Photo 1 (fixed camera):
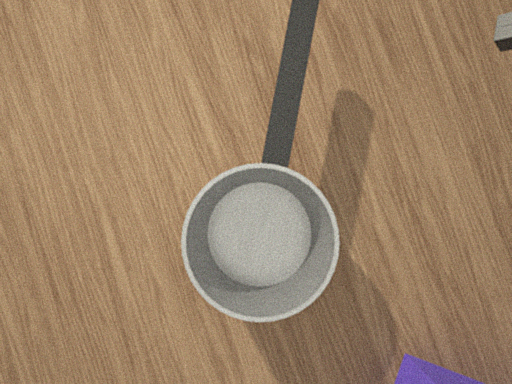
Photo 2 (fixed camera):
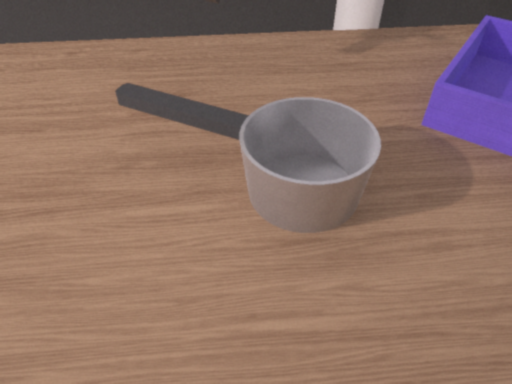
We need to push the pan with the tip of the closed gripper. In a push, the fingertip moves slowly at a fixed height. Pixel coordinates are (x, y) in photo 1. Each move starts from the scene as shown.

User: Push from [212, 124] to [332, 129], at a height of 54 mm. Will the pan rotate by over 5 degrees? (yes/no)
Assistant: yes

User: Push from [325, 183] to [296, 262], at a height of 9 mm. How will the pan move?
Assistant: It slides, and turns clockwise by about 35° (seen from above).

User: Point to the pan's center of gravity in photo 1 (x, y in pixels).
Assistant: [261, 225]
